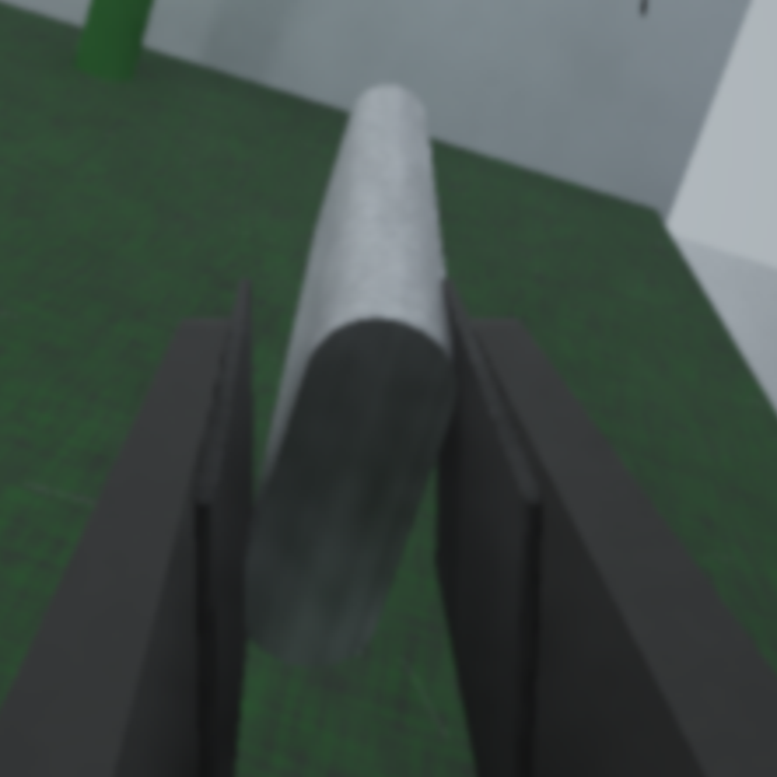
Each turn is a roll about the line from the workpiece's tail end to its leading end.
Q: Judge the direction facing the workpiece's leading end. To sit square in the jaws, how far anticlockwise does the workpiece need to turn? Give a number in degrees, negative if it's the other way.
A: -16
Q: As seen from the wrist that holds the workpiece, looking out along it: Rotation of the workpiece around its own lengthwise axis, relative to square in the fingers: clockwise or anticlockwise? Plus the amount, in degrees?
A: Clockwise, 16°
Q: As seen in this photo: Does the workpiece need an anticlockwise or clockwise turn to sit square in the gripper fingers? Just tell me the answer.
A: Anticlockwise
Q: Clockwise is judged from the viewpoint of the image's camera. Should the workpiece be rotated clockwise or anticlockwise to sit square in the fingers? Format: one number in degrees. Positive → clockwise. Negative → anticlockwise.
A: -16
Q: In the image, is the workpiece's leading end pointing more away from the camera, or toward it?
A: Away
